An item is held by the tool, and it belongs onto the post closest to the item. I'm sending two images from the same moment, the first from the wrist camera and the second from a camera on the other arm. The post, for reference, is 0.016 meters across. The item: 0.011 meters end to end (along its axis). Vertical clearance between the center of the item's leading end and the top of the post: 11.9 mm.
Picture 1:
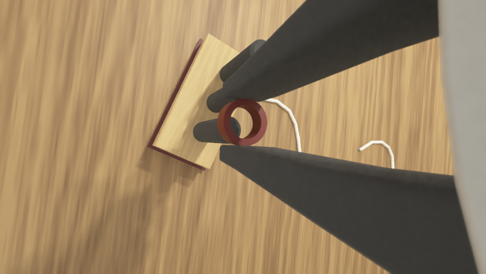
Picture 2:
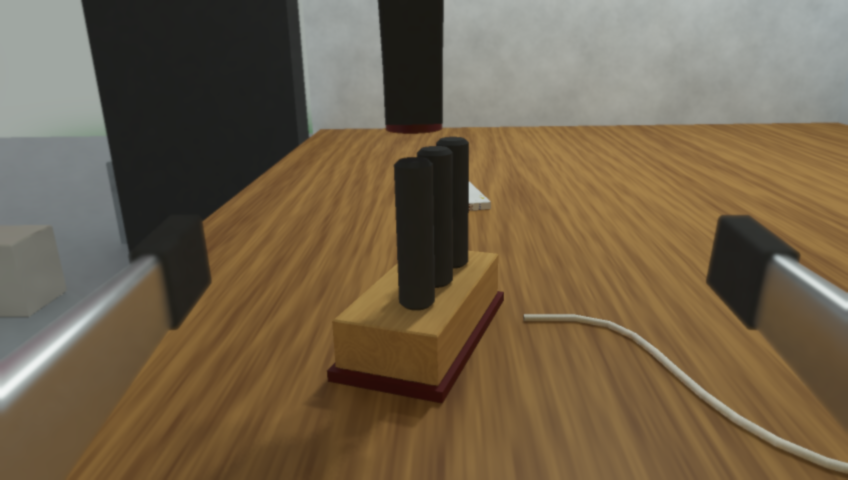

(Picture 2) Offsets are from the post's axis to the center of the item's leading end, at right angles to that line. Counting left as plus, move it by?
0.8 mm
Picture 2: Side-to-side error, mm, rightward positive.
0.8 mm
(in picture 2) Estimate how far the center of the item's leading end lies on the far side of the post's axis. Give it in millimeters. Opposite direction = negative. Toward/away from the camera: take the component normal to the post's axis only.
+3.2
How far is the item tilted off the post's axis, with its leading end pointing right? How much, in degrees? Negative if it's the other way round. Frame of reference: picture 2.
0
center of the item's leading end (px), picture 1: [238, 123]
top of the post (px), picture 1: [229, 129]
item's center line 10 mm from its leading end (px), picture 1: [245, 122]
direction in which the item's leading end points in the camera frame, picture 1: [-0.38, 0.00, 0.93]
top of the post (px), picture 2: [413, 159]
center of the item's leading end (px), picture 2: [414, 129]
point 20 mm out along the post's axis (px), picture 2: [411, 110]
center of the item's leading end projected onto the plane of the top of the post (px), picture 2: [414, 158]
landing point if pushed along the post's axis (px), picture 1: [230, 124]
